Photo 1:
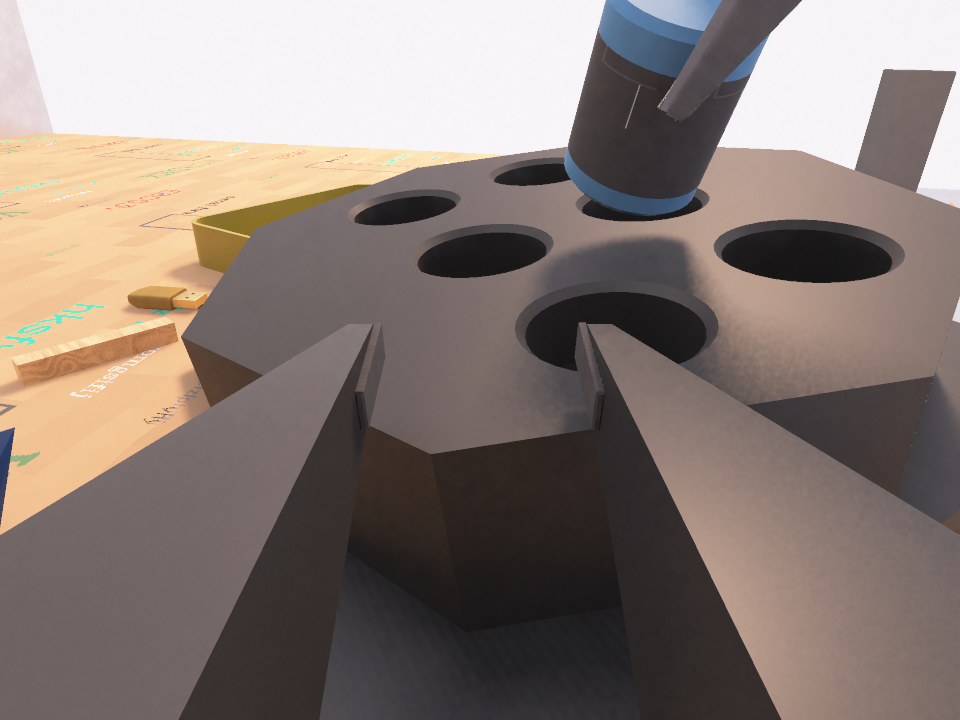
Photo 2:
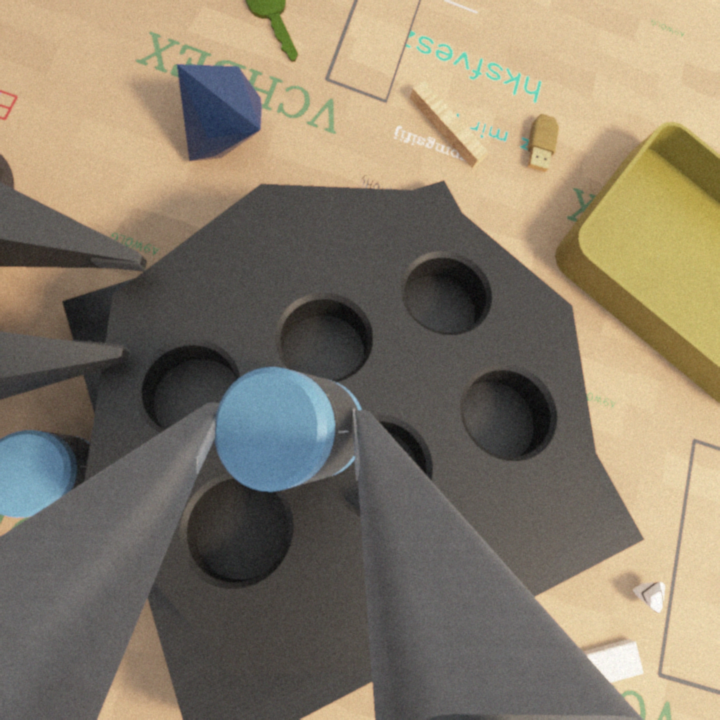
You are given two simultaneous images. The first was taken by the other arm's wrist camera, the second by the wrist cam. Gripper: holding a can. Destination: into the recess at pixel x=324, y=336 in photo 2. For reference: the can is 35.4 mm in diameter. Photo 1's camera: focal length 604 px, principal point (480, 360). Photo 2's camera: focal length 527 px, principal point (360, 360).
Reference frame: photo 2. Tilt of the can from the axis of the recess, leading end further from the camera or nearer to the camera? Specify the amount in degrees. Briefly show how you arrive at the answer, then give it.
Leading end at (319, 427)
30 mm back along its center line: (285, 428)
If it were straight, that would be at (320, 407)
The difference has a component of 20.4 px nearer to the camera
At about 3.18 px/mm, that's 20.4 / 3.18 = 6.4 mm
Its rear end leans asin(6.4 / 30) = 12° that way, so its leading end points further from the camera
Answer: further, 12°

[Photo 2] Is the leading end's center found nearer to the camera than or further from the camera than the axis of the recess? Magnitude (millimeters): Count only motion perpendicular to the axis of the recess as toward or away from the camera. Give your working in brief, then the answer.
Photo 2: leading end at (319, 427), recess at (324, 336)
Photo 1: leading end at (627, 179), recess at (480, 248)
Let g be the gap along the axis, d the offset away from photo 2's camera, and s the offset to the right in photo 2
s ≈ 0.3 mm
In photo 2 it looks -33.0 mm out along the axis: 0.37 g + 0.93 d = -33.0
In photo 1 it looks 13.4 mm out along the axis: 0.94 g + 0.35 s = 13.4
Solving: g = 14.1 mm, d = -41.1 mm
Answer: nearer, 41.1 mm
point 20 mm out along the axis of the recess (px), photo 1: (472, 176)
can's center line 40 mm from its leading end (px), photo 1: (684, 20)
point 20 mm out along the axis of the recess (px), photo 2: (325, 317)
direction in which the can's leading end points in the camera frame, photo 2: [0.27, 0.12, 0.96]
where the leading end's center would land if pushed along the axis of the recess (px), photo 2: (318, 435)
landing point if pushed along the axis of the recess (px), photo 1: (626, 229)
